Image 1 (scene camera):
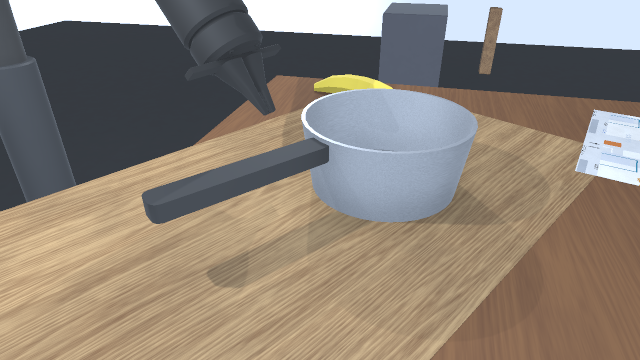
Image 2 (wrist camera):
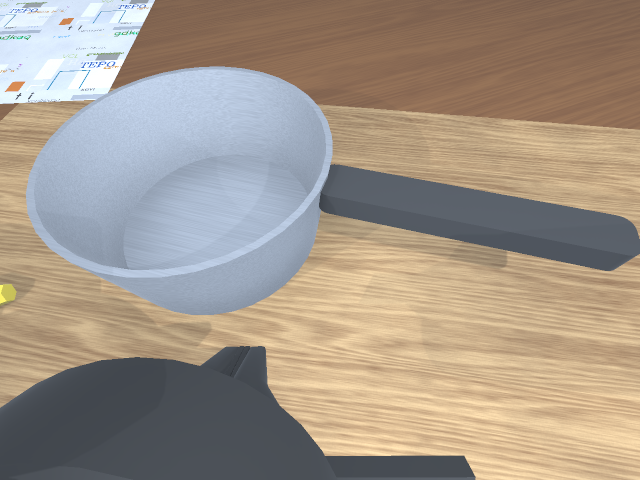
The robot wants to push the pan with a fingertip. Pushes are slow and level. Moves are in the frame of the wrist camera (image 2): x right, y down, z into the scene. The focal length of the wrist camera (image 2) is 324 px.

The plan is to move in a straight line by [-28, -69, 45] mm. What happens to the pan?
It slides along with almost no turn.
